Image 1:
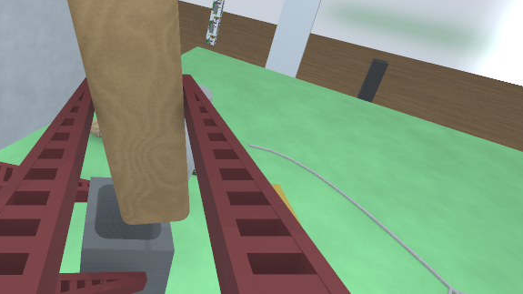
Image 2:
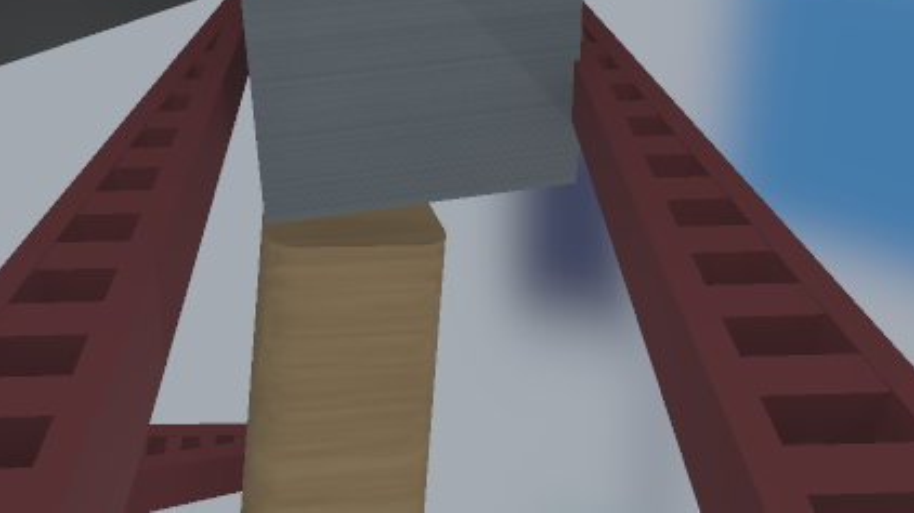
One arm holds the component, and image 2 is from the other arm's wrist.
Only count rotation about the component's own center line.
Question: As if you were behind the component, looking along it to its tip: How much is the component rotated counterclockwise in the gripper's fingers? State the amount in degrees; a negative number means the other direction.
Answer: 1
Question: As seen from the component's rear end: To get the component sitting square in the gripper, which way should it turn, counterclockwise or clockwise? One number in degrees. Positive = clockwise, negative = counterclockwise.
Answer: 1
